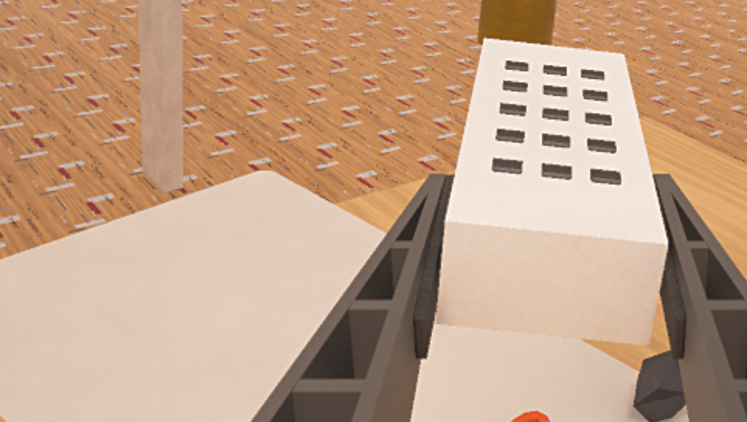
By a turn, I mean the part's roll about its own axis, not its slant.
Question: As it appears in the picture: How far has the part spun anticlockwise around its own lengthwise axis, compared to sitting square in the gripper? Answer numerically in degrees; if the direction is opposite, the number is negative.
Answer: -7
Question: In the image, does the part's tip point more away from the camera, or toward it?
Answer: Away
